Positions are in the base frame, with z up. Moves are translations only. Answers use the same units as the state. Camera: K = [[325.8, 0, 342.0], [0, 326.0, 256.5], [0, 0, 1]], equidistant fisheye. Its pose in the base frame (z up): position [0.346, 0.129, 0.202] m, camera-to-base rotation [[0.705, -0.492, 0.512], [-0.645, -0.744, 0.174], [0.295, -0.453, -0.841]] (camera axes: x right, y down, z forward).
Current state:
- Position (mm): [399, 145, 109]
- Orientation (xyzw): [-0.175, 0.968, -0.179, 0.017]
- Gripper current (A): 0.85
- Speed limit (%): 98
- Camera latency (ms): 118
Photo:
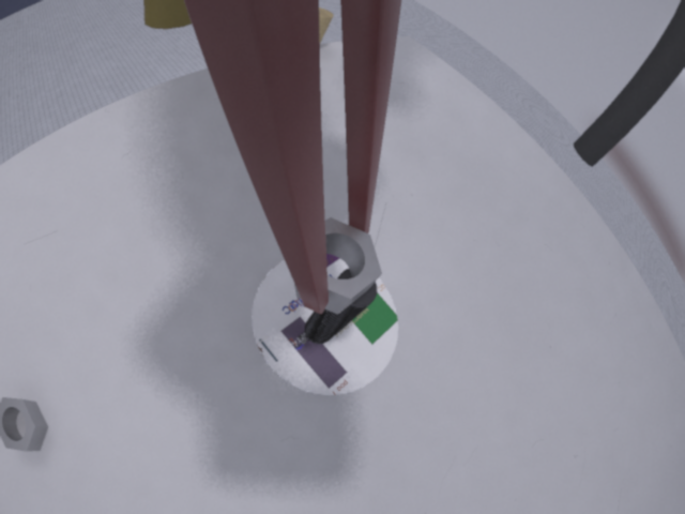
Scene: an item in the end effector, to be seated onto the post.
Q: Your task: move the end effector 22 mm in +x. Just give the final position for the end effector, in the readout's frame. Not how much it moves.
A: [421, 145, 109]

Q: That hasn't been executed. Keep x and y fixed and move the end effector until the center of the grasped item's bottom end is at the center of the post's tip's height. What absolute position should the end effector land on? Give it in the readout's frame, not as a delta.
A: [399, 145, 108]
